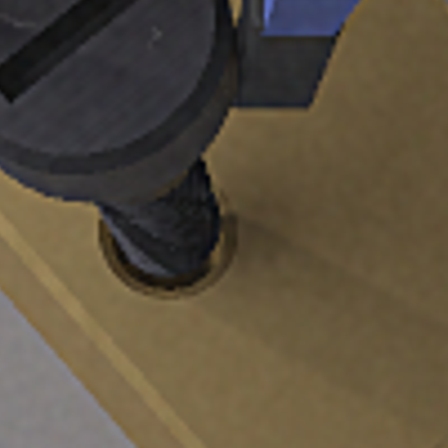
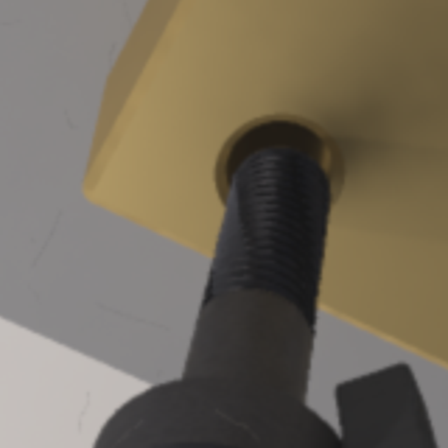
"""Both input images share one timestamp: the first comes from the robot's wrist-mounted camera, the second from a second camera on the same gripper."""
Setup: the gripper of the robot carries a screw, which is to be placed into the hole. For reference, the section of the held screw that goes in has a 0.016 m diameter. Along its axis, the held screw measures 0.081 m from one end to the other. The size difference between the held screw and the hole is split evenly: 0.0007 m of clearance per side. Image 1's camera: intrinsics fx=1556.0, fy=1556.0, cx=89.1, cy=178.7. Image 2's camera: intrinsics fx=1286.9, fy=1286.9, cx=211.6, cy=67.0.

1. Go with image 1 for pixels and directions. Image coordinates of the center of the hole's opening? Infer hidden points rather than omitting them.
[168, 231]

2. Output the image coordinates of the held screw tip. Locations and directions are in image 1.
[170, 226]

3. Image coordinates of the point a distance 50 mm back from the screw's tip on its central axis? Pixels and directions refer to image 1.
[122, 122]

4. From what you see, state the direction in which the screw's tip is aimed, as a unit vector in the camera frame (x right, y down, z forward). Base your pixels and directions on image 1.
[0.16, 0.28, 0.95]

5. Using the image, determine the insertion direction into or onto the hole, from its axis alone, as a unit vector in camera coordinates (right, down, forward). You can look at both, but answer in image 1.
[0.00, 0.30, 0.96]

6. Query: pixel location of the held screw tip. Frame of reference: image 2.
[282, 188]

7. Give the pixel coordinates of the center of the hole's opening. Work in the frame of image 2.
[279, 174]

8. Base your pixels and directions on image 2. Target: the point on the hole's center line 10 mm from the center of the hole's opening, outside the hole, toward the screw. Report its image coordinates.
[283, 201]

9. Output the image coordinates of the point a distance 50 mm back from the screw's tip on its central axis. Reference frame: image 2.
[244, 382]

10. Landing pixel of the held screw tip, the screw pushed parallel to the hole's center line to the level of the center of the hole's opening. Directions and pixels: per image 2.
[280, 177]

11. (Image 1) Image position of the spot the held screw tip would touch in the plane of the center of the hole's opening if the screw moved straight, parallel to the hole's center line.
[168, 234]

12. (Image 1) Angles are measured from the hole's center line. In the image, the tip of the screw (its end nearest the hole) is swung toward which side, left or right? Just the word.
right

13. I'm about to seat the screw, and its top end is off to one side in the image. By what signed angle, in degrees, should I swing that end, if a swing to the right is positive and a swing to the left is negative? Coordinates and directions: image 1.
9°

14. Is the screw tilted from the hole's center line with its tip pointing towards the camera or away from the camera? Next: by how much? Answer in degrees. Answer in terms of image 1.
away, 3°

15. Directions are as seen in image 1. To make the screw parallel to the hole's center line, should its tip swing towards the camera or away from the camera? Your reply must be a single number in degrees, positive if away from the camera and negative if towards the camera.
-3
